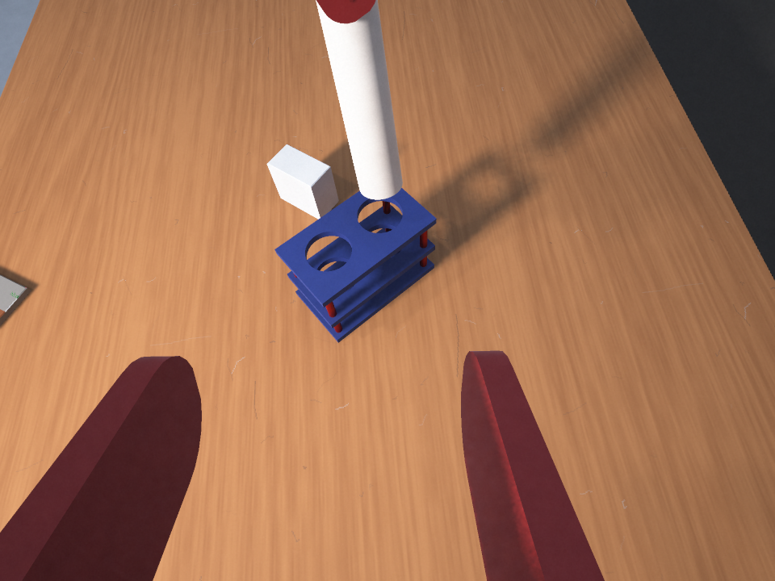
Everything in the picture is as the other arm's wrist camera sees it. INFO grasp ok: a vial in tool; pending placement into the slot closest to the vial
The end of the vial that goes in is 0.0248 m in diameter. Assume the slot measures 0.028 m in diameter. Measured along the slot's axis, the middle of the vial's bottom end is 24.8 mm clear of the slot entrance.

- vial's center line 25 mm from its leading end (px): (374, 149)
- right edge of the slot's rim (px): (402, 211)
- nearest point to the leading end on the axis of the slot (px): (376, 187)
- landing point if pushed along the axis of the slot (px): (384, 212)
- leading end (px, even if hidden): (381, 186)

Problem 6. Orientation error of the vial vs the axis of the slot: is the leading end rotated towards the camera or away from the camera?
towards

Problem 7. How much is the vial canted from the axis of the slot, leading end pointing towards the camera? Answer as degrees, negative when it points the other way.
10
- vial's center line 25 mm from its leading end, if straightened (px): (377, 154)
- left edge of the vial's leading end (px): (361, 189)
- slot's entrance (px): (379, 214)

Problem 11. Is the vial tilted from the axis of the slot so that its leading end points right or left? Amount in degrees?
3 degrees right

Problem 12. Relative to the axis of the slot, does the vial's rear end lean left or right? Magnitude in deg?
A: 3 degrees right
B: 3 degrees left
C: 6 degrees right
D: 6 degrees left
B
